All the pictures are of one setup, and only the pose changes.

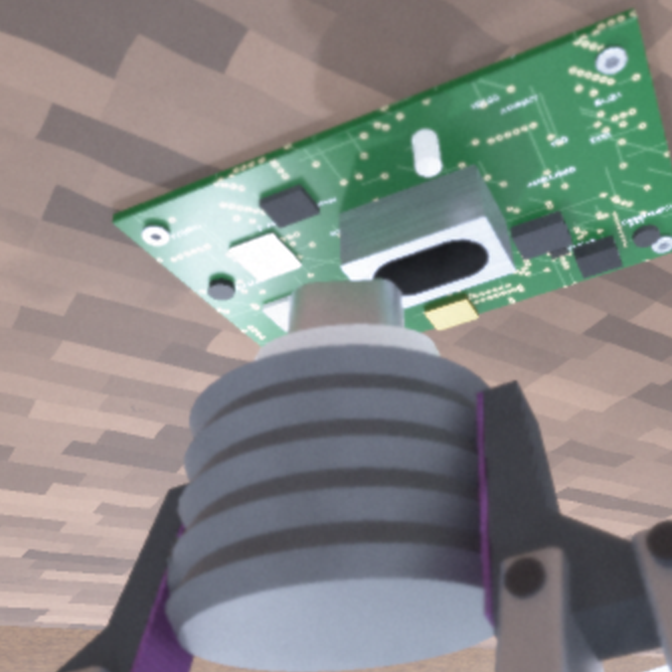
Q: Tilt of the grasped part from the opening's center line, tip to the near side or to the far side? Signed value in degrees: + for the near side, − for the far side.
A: -2
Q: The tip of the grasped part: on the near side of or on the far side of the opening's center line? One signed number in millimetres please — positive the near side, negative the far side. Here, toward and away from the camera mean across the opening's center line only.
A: +2.8
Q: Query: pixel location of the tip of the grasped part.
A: (345, 296)
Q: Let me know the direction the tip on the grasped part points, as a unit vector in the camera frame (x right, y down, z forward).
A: [-0.09, -0.79, 0.61]

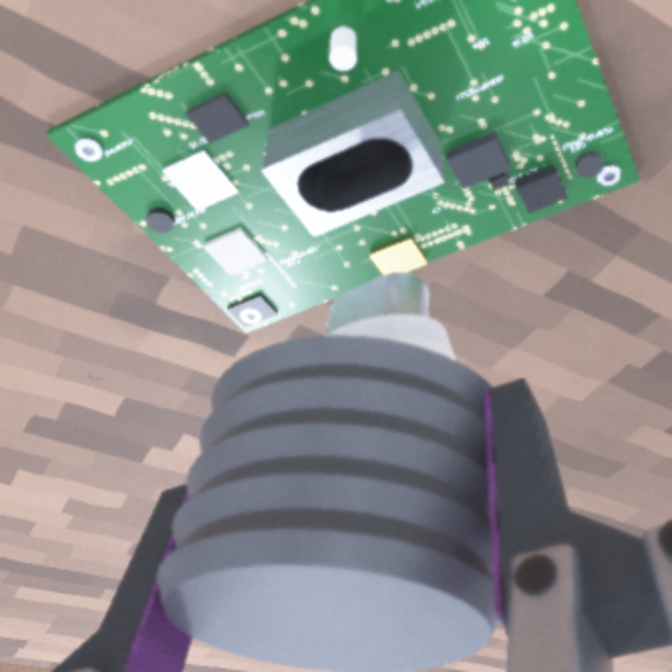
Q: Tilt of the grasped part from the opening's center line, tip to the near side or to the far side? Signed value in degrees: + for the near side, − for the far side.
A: +5
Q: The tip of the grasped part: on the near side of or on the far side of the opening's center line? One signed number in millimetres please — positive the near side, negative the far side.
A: -11.7
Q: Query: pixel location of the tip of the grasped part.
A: (379, 298)
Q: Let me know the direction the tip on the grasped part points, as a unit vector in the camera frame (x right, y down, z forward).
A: [0.06, -0.76, 0.64]

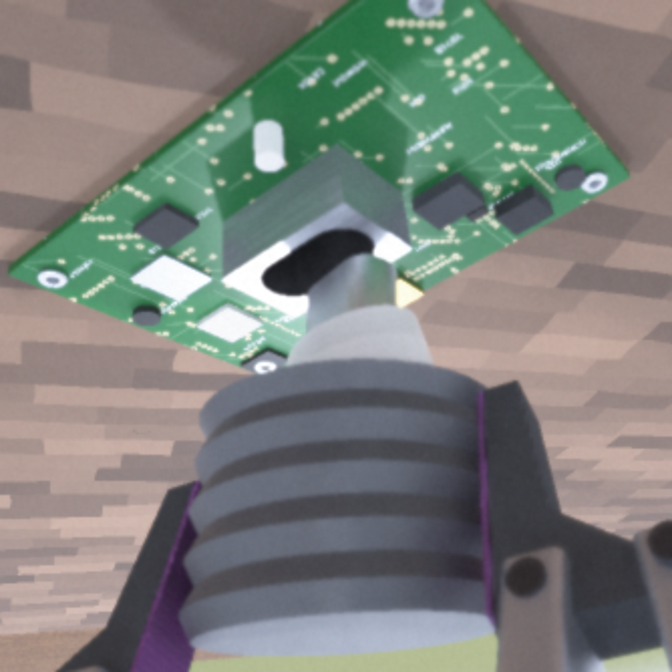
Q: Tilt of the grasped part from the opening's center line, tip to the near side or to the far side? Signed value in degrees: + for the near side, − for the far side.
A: +4
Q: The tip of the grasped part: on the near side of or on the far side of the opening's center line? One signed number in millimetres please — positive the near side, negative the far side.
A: -0.5
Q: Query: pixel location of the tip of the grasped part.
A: (350, 281)
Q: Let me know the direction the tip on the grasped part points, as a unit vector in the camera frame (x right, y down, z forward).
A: [-0.06, -0.87, 0.49]

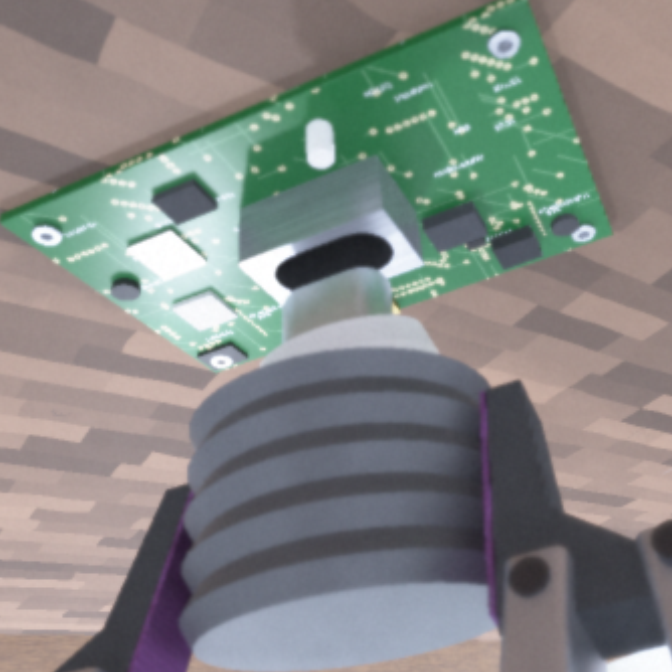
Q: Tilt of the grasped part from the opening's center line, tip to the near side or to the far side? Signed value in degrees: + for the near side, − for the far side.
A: 0
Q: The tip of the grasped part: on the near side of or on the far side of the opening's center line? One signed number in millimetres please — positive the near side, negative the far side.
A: 0.0
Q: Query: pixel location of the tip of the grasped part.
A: (335, 292)
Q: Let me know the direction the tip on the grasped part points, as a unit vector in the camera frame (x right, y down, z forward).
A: [-0.14, -0.81, 0.57]
